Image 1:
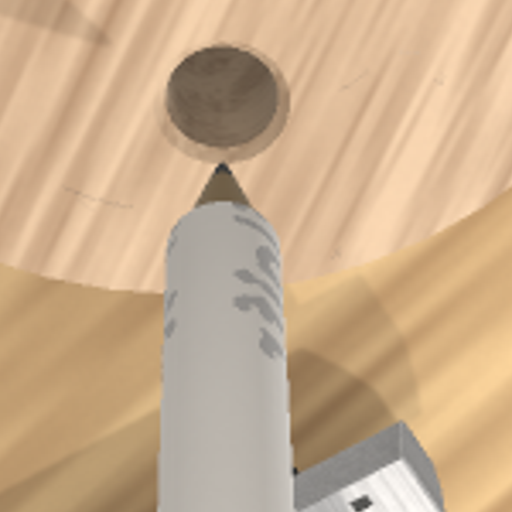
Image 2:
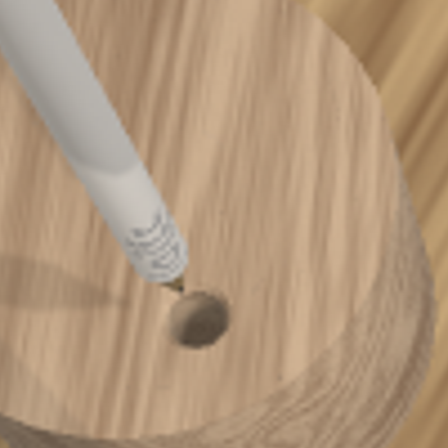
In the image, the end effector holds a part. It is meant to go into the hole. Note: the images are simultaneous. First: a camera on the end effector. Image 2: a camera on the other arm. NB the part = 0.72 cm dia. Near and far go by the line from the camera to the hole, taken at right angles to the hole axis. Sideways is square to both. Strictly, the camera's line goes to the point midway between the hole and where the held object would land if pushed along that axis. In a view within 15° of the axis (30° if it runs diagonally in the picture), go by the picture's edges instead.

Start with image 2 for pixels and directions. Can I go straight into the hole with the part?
Yes. It's lined up and straight, so guide it straight in.
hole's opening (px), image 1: (221, 102)
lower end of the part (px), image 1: (222, 167)
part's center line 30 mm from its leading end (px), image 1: (225, 438)
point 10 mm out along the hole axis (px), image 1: (222, 174)
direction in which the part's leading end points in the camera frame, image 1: [0.00, -0.30, 0.96]
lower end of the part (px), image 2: (180, 291)
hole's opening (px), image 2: (195, 316)
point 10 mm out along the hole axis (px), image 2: (178, 286)
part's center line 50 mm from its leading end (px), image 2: (70, 100)
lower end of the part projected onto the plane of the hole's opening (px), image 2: (196, 318)
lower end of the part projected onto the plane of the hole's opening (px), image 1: (221, 105)
